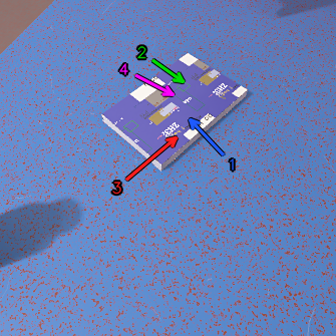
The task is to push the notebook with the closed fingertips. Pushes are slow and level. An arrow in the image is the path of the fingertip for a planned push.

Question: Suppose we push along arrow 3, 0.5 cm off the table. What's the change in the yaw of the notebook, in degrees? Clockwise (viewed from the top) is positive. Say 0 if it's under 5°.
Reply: -12
